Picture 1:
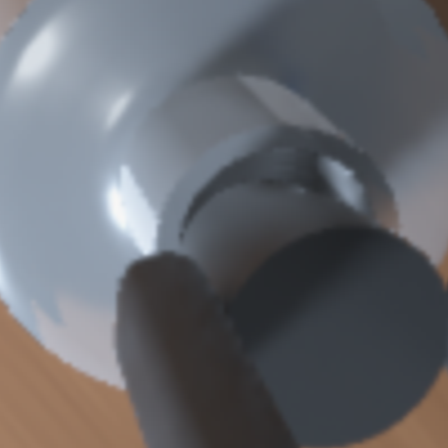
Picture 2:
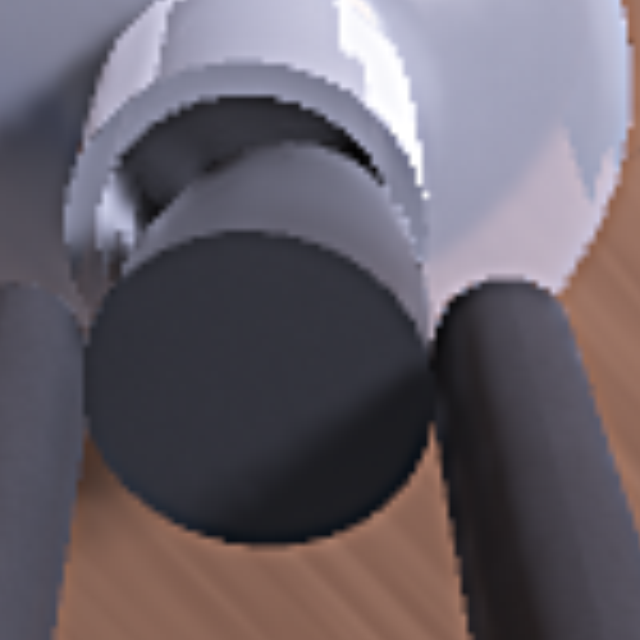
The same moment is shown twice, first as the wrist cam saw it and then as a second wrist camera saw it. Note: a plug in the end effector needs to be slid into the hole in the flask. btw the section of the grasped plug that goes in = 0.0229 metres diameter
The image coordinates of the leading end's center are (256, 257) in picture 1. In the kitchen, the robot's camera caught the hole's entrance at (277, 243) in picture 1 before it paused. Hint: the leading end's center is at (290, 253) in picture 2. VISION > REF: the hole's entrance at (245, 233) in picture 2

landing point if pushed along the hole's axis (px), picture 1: (246, 244)
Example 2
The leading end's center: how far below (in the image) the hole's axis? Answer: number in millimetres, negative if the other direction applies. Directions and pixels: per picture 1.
0
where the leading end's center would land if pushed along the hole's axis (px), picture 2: (291, 232)
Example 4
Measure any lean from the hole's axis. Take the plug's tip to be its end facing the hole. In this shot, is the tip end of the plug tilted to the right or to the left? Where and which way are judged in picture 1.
It's tilted to the left.
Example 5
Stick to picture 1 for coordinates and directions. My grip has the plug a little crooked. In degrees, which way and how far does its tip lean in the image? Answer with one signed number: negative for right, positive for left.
5°
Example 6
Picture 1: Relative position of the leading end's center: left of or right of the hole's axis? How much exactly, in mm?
left, 4 mm
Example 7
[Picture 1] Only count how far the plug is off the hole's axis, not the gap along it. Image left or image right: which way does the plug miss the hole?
Image left
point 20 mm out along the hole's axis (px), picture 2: (238, 350)
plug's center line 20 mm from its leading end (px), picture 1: (326, 329)
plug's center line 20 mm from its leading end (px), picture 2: (260, 375)
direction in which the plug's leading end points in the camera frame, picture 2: [0.09, -0.39, 0.92]
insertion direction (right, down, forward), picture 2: [-0.01, -0.39, 0.92]
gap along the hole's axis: 4 mm
